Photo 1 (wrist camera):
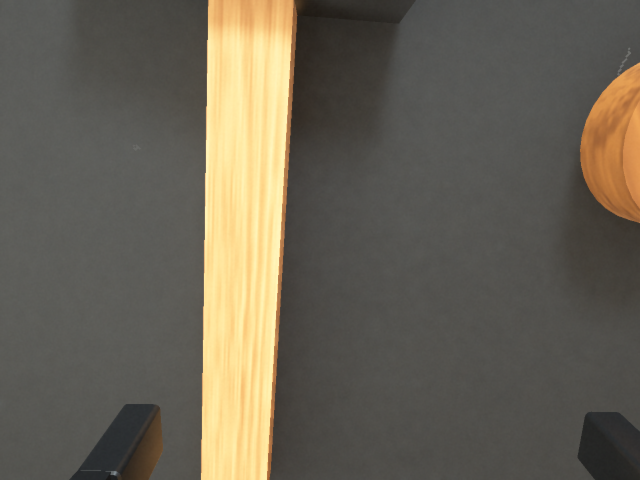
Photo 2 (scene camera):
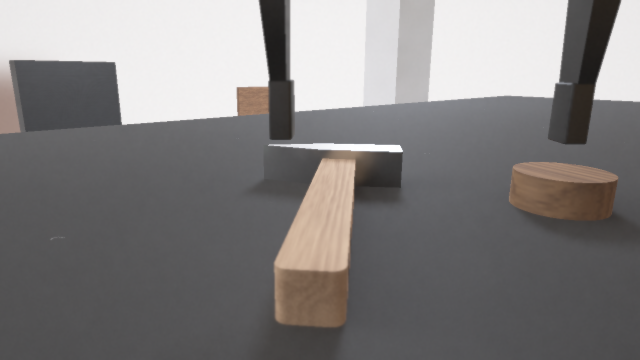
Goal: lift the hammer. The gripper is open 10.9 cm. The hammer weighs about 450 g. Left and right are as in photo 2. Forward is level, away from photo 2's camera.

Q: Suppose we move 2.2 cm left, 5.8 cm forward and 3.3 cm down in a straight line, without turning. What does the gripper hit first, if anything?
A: Nothing
